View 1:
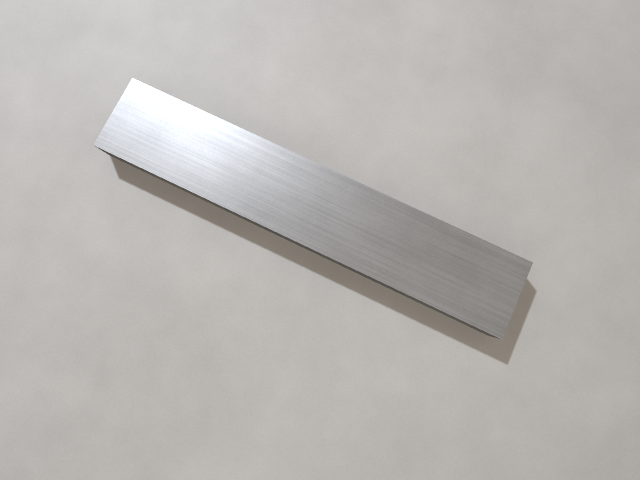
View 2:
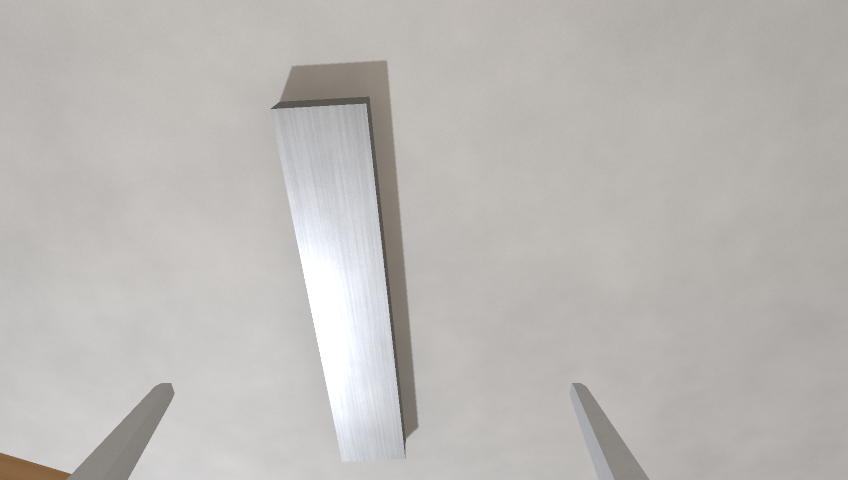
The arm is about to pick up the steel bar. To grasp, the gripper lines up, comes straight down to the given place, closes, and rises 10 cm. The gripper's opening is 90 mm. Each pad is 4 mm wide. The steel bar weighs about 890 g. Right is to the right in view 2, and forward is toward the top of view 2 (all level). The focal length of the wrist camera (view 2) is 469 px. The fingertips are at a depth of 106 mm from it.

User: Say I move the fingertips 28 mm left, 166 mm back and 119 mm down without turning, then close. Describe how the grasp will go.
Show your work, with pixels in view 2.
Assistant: Open fingertips: (284, 443) and (431, 443)
Their height above the table: 6 mm
Way in: clear.
The fingers overlap it by 8 mm from their tips.
Width at the pads: 37 mm
Once gripped, the pads press on it head-on.
Weight: about 890 g
Center of mass: (353, 311), 100 mm horizontally from the middle of where it's gripped
That's more twist than the pads can resist.
Answer: It swings in the fingers, since they grip too far from its center of mass.

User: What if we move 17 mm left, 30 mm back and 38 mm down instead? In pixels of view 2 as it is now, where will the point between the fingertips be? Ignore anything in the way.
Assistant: (334, 370)

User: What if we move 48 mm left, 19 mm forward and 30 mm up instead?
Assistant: (32, 445)

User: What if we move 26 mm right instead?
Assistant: (486, 387)

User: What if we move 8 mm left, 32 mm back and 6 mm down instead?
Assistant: (350, 458)

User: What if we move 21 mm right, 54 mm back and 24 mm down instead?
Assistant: (451, 454)

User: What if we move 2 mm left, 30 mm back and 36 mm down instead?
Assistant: (381, 374)

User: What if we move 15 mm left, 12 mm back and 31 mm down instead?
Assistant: (334, 341)
